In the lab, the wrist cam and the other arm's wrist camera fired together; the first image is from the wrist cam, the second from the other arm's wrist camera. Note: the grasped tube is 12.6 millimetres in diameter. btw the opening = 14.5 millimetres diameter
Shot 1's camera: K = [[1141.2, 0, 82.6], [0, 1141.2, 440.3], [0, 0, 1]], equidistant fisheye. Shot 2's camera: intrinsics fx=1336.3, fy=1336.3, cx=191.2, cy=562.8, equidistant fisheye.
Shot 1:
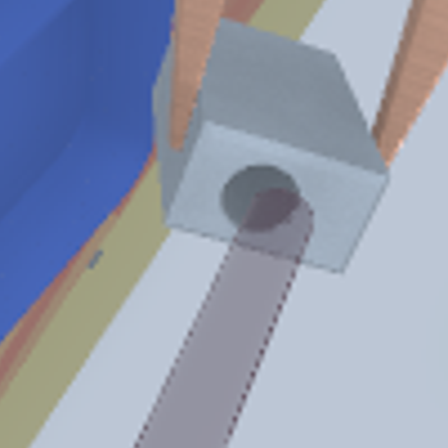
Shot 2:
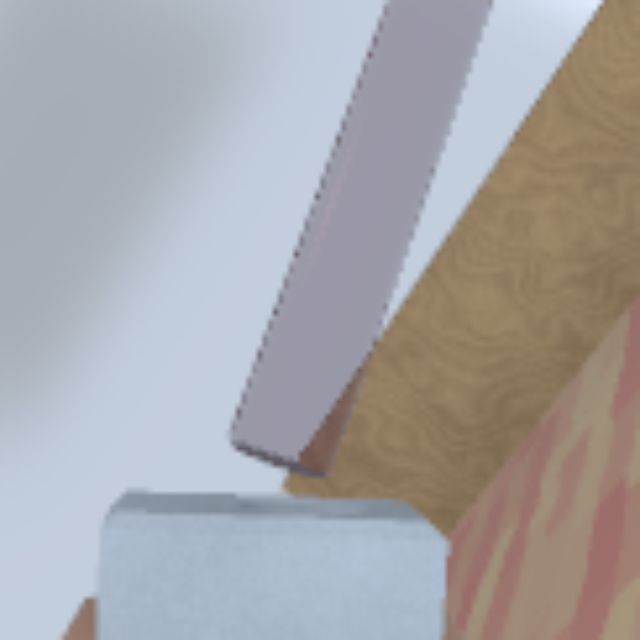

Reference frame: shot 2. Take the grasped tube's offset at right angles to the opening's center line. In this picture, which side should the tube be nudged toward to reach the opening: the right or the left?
It should be nudged toward the right.
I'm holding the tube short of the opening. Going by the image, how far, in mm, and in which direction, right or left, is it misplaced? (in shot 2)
3 mm, left
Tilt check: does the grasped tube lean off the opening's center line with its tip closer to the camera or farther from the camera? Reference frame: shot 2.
closer
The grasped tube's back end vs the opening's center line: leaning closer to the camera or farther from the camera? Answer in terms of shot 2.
farther
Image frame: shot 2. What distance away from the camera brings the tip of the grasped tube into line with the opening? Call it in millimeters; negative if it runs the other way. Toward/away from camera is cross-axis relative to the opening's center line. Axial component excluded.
1
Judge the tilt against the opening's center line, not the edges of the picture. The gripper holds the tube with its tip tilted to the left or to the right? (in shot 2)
The tip is tilted to the left.
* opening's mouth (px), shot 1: [260, 199]
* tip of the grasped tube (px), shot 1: [282, 213]
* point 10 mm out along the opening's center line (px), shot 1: [266, 226]
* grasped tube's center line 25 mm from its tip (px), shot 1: [248, 293]
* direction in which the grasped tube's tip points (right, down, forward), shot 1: [0.36, -0.69, 0.63]
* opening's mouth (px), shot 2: [303, 506]
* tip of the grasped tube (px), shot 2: [276, 460]
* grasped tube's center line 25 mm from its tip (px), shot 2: [346, 266]
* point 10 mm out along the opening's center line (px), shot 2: [307, 422]
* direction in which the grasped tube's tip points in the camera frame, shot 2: [-0.34, 0.94, -0.02]
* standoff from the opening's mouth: 5 mm
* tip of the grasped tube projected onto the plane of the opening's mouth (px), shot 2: [274, 506]
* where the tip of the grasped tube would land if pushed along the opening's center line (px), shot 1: [279, 199]
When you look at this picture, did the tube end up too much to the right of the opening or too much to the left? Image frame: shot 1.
right
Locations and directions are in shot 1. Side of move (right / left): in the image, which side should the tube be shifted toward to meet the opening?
Left
